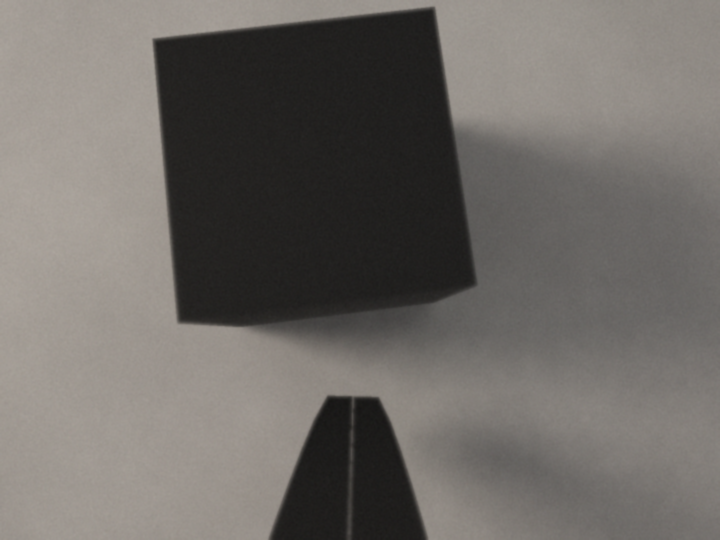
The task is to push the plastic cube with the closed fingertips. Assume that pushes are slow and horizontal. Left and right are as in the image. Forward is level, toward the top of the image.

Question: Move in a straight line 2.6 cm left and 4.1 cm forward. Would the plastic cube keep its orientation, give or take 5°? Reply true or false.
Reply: false

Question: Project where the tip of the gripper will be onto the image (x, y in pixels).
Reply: (243, 236)

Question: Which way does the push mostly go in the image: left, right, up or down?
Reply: up

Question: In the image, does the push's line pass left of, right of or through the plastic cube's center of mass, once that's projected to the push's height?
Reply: Left of it

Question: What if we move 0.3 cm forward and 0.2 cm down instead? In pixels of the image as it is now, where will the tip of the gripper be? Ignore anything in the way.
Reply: (352, 402)

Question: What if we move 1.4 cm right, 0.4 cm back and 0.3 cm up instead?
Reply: (413, 436)

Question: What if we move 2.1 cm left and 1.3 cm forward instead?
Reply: (259, 358)
